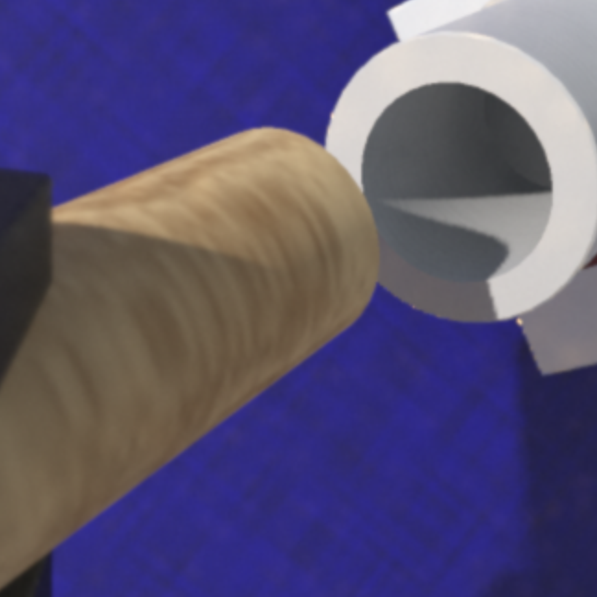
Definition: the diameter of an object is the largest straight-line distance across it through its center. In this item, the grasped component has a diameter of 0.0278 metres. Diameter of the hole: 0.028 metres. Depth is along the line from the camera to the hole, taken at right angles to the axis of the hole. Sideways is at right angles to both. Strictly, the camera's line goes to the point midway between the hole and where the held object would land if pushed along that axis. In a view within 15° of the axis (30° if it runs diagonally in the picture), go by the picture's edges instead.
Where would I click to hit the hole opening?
(452, 185)
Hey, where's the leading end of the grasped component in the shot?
(289, 233)
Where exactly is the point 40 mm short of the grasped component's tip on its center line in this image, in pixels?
(68, 359)
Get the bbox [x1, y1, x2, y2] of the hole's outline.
[361, 81, 553, 281]
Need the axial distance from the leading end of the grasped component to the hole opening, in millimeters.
22 mm
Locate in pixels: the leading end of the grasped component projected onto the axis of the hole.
(377, 237)
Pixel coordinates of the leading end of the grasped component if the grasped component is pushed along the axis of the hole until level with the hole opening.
(370, 184)
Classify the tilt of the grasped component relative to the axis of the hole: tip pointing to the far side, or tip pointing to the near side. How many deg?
0°
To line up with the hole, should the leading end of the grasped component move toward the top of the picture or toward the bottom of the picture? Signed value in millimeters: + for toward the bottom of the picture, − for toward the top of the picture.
6
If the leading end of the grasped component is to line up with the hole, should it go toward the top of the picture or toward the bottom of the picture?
Down
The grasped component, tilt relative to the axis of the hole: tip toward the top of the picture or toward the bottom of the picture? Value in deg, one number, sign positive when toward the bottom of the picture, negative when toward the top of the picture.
1
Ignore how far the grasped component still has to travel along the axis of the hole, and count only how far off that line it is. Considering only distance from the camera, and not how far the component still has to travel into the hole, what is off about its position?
It is too far from the camera
